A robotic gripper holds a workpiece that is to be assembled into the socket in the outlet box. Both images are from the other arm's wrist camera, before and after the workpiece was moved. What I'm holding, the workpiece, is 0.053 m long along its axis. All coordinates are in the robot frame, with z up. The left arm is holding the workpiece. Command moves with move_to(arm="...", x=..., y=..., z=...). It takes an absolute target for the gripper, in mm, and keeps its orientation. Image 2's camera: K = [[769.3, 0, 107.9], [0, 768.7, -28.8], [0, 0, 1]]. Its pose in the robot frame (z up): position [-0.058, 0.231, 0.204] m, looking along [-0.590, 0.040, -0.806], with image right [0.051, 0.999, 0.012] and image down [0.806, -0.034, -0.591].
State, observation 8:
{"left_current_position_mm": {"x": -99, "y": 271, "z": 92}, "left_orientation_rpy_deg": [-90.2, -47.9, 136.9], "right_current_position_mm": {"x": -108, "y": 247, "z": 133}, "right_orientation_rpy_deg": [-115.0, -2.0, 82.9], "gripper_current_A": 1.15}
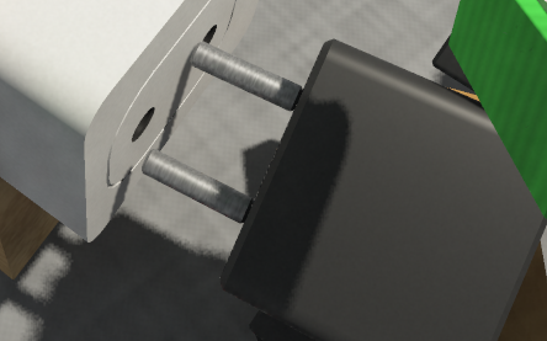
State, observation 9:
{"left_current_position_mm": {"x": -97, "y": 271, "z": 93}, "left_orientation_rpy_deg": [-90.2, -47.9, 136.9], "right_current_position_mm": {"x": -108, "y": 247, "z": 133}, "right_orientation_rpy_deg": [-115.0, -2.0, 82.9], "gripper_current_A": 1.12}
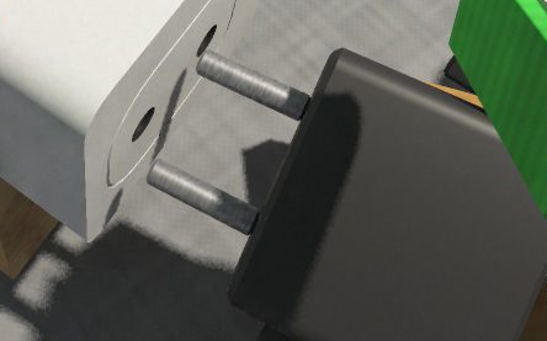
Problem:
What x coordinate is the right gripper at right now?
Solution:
-108 mm
